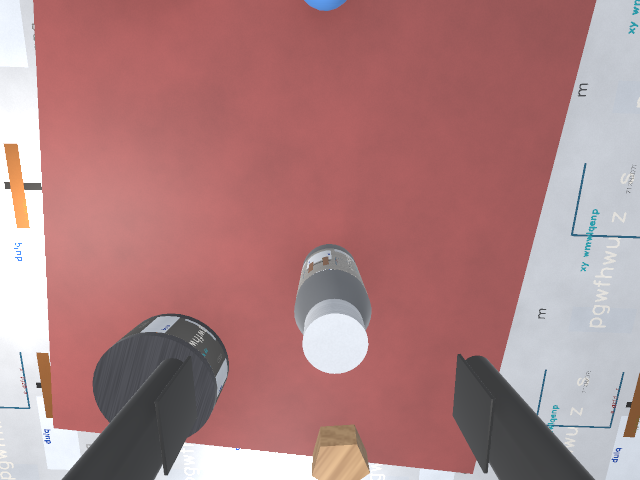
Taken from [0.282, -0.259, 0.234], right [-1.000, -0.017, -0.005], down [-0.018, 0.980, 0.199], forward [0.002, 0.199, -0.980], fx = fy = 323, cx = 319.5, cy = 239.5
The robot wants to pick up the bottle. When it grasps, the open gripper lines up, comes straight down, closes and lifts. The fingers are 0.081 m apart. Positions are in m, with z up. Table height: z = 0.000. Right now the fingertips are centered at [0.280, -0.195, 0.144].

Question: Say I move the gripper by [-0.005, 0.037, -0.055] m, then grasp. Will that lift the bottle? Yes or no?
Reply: No

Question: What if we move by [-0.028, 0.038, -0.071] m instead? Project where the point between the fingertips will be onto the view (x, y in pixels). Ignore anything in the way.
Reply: [372, 366]

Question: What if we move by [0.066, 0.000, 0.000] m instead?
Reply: [113, 382]

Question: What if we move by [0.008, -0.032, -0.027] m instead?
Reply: [303, 263]

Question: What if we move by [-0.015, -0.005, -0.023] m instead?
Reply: [362, 335]

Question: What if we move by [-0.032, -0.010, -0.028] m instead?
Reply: [405, 319]

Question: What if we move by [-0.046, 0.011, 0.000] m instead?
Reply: [468, 419]

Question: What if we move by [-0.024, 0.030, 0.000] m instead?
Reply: [393, 469]
